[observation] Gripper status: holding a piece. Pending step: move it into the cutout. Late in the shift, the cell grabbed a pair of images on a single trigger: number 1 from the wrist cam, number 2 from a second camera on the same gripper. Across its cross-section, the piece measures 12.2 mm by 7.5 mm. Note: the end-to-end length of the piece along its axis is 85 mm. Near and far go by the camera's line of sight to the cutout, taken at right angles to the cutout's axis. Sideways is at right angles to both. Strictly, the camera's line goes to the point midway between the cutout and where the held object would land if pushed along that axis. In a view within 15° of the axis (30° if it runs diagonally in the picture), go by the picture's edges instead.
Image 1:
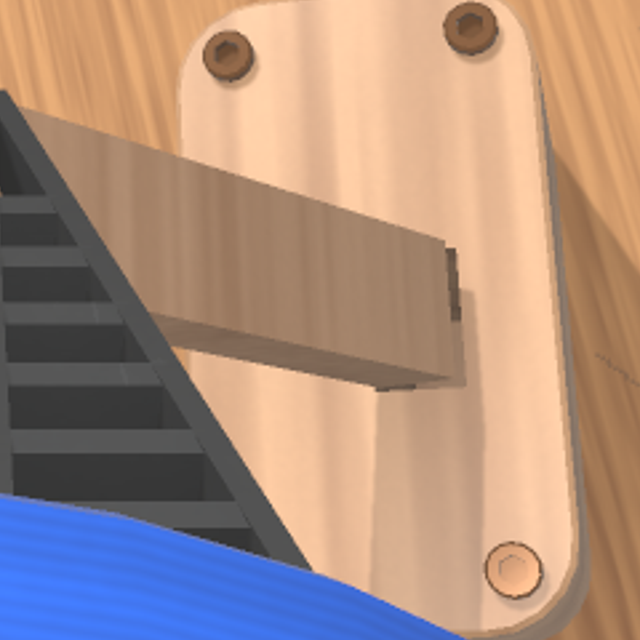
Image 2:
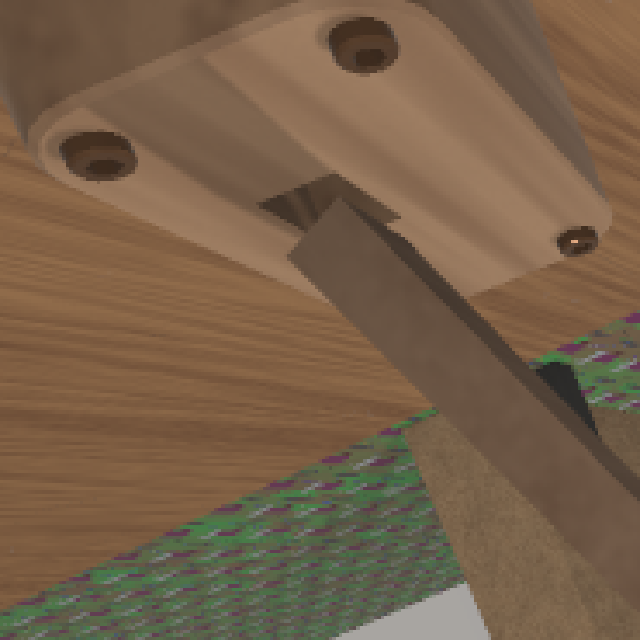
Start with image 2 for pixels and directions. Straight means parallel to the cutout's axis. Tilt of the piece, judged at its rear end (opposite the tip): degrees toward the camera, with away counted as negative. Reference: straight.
9°

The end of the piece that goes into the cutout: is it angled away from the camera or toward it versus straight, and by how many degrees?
Away from the camera, 9°

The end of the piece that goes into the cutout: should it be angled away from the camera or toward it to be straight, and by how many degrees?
Toward the camera, 9°

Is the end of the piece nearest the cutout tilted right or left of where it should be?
left

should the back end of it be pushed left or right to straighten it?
left

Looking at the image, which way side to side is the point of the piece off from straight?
Left
